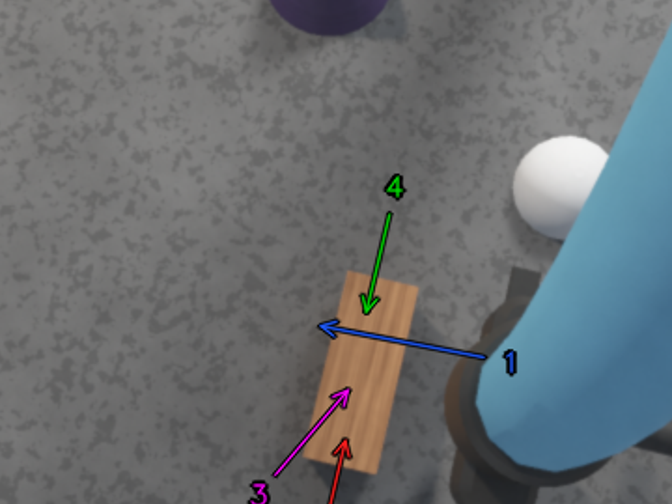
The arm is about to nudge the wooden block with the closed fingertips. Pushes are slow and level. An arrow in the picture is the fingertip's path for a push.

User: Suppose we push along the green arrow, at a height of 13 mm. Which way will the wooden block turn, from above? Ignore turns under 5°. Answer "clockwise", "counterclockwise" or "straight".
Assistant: straight
